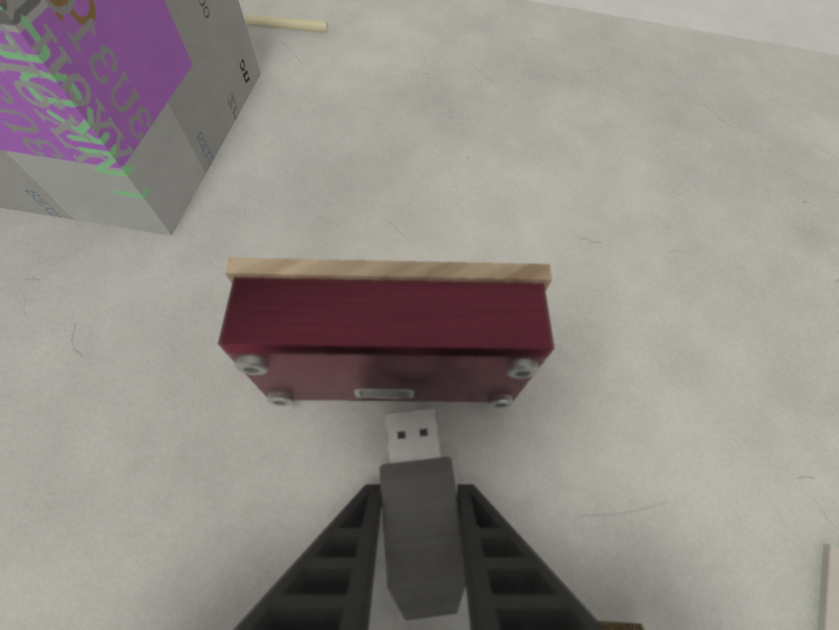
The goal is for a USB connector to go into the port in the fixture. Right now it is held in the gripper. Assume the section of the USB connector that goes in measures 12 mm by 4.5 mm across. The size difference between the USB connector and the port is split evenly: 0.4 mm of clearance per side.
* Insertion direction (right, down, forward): [0.00, -0.88, 0.47]
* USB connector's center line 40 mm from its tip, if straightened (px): (408, 605)
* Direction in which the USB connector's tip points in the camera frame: [-0.11, -0.88, 0.45]
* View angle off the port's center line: 73°
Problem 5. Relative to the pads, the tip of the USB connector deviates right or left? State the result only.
Left
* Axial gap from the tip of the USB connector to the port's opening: 5 mm
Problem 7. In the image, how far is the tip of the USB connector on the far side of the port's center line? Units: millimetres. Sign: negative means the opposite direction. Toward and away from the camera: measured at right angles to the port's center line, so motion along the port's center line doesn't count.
0
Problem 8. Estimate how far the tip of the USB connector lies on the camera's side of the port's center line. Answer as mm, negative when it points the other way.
0
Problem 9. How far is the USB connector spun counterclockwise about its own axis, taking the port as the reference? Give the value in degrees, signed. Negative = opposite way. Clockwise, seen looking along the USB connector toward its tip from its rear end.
+2
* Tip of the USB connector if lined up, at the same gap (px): (383, 411)
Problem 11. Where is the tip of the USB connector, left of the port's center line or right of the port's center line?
Right
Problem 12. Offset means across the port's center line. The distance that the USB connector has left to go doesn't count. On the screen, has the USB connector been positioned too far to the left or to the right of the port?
It has been positioned too far to the right.
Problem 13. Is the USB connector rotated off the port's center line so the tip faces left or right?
Left
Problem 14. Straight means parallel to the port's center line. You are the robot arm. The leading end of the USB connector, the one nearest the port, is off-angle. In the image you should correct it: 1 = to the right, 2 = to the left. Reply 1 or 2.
1
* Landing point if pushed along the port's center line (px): (410, 394)
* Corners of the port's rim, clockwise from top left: (358, 390), (410, 390), (409, 397), (360, 396)
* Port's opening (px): (384, 393)
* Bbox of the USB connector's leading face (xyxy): [385, 407, 434, 417]
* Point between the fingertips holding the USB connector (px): (419, 492)
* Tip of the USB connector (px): (410, 412)
